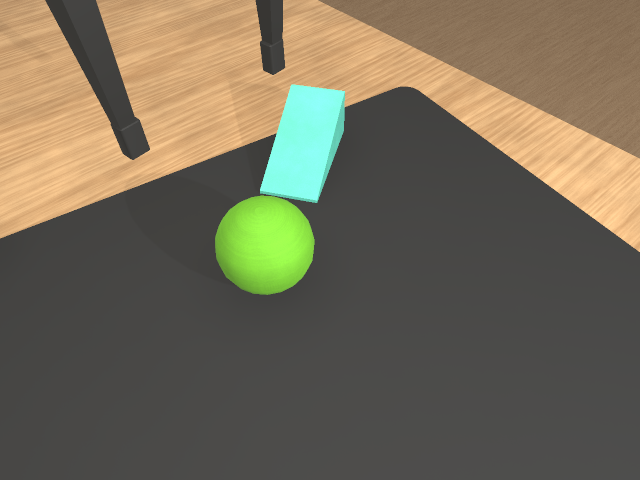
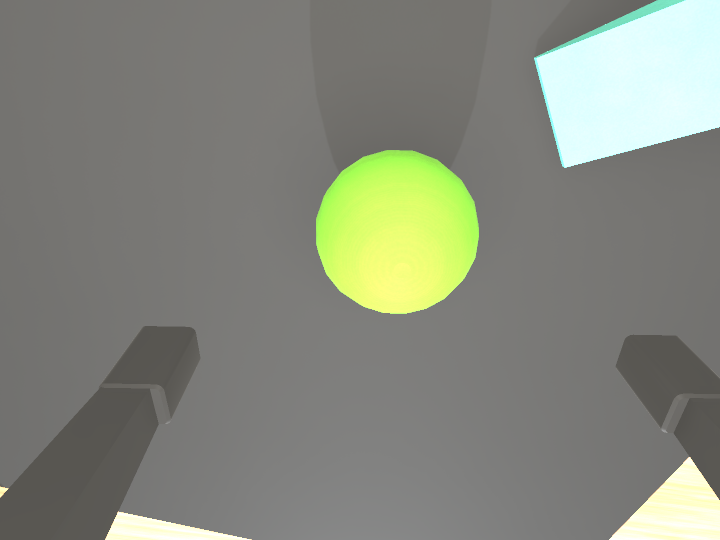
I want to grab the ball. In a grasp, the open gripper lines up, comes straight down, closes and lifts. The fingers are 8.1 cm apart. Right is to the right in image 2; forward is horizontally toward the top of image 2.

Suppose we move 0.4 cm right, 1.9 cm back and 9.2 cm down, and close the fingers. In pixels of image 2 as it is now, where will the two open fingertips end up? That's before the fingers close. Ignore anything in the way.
[292, 239] and [501, 243]

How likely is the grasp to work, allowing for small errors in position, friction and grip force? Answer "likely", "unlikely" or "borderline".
likely
